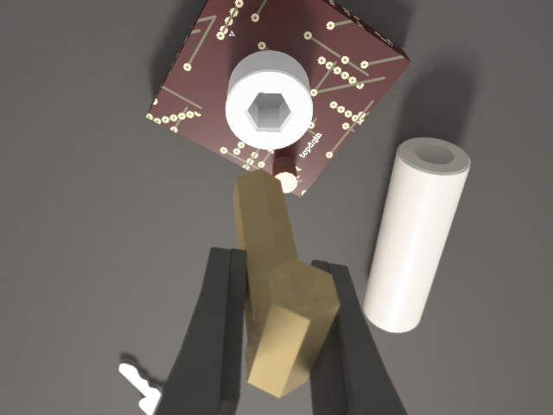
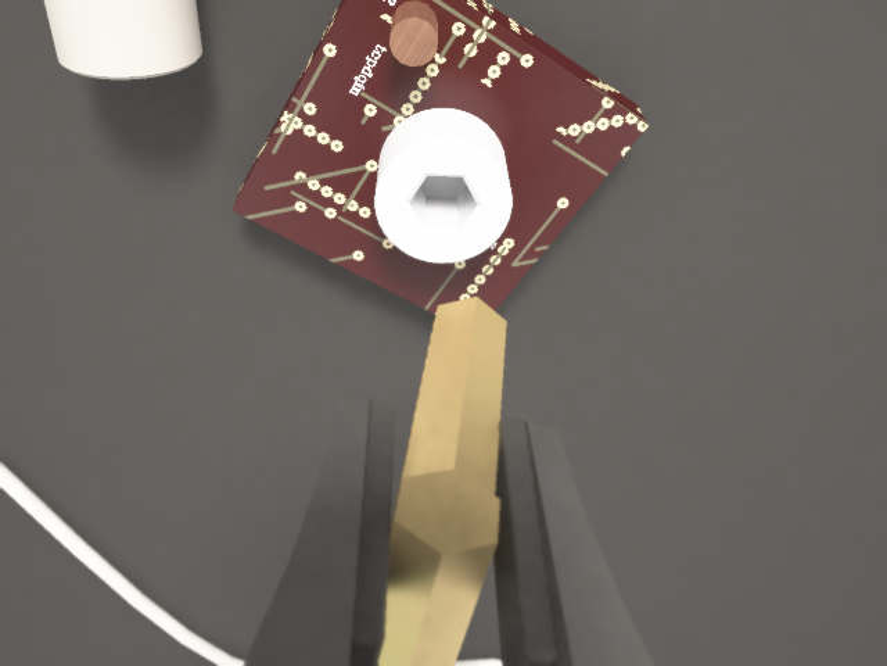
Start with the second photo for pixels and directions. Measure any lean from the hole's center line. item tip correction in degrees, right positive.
-6

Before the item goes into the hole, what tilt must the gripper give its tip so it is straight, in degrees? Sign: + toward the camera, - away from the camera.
+5°

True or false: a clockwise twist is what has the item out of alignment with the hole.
False

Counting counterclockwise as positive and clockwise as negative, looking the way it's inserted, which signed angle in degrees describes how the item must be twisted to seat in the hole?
-21°

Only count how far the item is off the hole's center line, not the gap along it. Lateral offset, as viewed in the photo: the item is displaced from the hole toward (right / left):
Right

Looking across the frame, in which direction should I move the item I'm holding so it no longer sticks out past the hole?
To the left.
